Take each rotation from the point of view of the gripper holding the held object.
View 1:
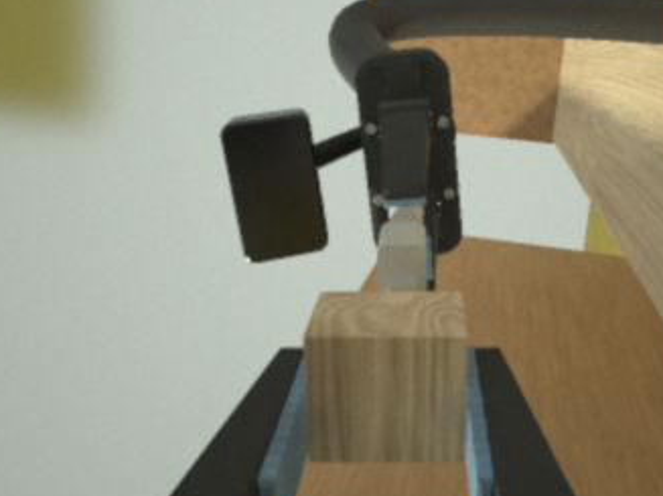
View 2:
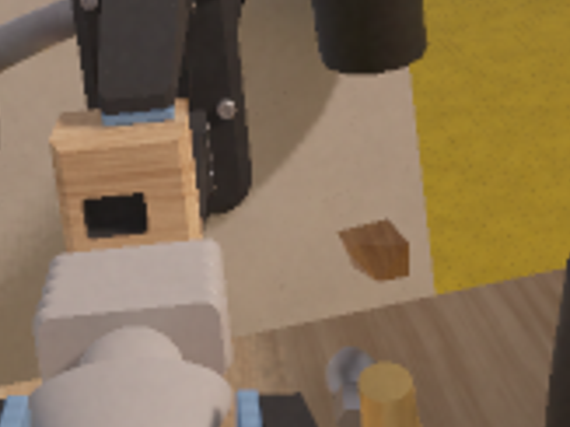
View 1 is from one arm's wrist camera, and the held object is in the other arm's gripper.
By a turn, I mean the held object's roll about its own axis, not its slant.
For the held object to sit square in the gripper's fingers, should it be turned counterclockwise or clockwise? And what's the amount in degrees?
clockwise, 5°
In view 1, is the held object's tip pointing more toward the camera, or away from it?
toward
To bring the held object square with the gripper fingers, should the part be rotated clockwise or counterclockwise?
clockwise
